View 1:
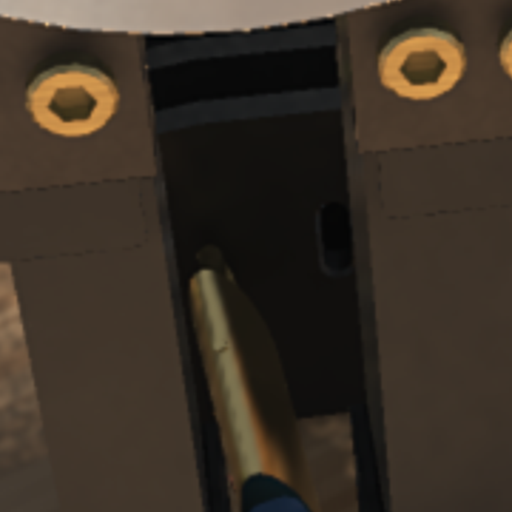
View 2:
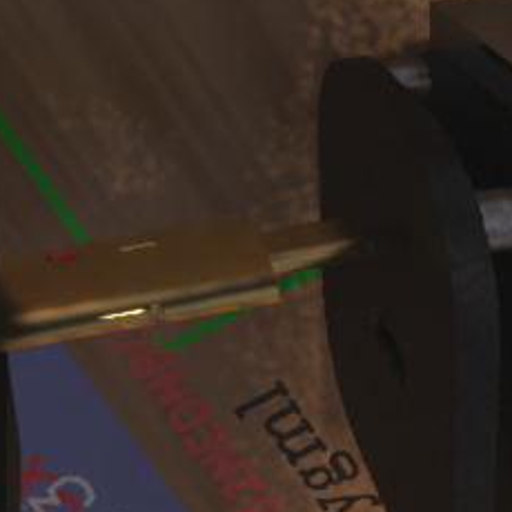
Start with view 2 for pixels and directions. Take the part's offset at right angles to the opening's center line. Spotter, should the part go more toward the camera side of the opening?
No
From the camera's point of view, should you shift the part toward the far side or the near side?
The far side
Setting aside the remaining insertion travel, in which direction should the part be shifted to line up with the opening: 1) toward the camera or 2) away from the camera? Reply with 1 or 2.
2
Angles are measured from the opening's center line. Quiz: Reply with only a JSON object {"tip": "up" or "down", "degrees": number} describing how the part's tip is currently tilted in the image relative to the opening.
{"tip": "up", "degrees": 4}
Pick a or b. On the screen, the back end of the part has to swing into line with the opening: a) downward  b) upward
b
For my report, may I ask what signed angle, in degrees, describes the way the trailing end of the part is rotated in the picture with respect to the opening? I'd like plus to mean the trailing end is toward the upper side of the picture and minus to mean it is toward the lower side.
-4°
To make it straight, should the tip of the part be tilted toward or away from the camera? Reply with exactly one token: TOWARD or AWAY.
AWAY
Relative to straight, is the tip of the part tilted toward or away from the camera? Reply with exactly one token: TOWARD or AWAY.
TOWARD
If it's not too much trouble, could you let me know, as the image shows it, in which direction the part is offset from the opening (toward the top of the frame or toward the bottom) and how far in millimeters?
Toward the top of the frame, 10.1 mm
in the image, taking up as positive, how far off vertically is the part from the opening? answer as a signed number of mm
+10.1 mm
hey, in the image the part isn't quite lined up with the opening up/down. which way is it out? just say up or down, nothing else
up
